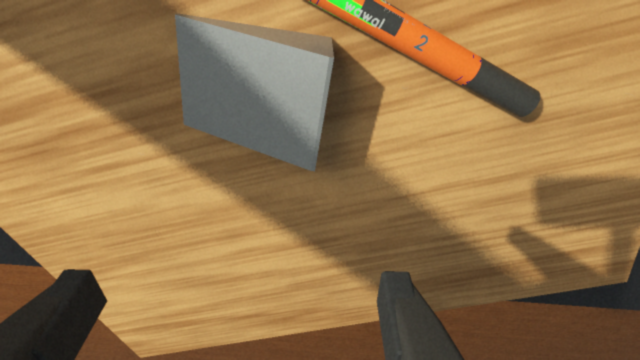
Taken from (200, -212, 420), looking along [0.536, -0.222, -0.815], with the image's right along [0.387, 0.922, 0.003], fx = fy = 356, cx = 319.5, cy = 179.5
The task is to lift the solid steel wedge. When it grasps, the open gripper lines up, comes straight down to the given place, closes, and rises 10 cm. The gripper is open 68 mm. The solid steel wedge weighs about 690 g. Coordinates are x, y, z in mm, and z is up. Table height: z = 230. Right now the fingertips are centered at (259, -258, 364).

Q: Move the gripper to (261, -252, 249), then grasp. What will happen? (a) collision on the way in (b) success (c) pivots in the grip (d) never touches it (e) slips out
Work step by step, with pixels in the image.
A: Open fingertips: (226, 99) and (360, 101)
Their height above the table: 19 mm
Way in: clear.
The fingers overlap it by 15 mm from their tips.
They meet a corner or a slope.
That's too steep for friction to hold.
Answer: e
